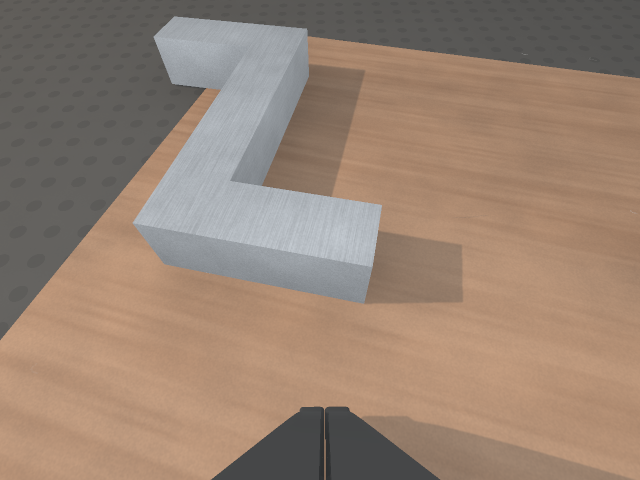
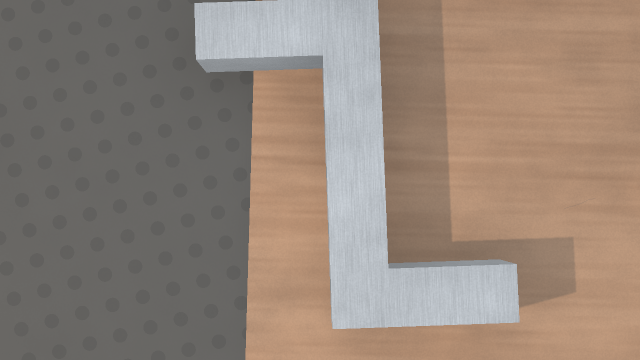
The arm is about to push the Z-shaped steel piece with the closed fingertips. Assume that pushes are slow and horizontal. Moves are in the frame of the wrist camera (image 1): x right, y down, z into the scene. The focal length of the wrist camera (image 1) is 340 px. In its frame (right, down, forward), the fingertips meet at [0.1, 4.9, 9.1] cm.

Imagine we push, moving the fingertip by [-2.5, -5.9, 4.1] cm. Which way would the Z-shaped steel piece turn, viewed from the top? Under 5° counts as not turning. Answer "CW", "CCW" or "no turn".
no turn
